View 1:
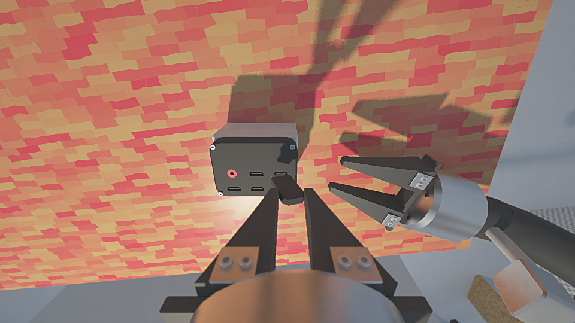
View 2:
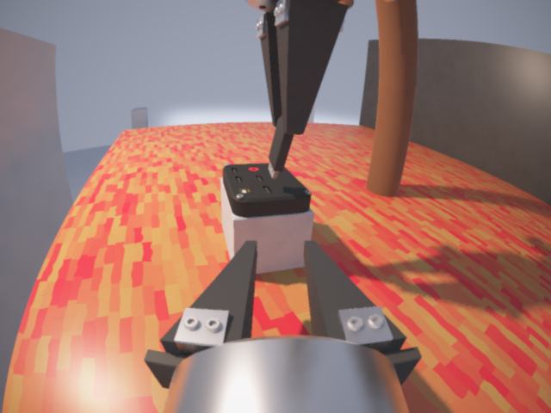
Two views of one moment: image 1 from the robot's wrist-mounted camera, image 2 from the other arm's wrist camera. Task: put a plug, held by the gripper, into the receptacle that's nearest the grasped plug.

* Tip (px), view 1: (278, 175)
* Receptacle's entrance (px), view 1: (280, 173)
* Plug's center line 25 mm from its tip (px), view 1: (285, 186)
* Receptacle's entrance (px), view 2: (267, 189)
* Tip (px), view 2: (272, 173)
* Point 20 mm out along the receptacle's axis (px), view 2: (268, 165)
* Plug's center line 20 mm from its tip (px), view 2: (278, 152)
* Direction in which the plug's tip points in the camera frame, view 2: [-0.22, 0.72, 0.66]
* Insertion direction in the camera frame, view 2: [-0.07, 0.89, 0.44]
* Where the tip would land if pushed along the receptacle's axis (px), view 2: (271, 188)
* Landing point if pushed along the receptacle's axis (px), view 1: (278, 170)

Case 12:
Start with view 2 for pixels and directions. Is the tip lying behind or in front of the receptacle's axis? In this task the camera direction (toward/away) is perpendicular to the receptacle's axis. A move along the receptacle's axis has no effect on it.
Behind

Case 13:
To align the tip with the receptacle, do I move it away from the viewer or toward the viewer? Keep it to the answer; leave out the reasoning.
Toward

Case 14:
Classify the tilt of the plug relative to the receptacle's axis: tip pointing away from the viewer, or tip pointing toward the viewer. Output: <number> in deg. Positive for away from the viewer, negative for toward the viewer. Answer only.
+16

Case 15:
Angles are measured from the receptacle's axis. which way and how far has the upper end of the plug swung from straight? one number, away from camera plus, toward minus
-16°

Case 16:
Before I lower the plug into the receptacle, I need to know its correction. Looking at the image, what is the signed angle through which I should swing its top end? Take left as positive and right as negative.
9°

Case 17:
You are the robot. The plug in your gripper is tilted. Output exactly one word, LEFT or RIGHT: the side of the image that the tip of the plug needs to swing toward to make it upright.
RIGHT

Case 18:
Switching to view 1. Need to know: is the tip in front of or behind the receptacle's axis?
In front

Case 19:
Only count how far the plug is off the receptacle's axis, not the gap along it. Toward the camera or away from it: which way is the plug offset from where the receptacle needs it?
Toward
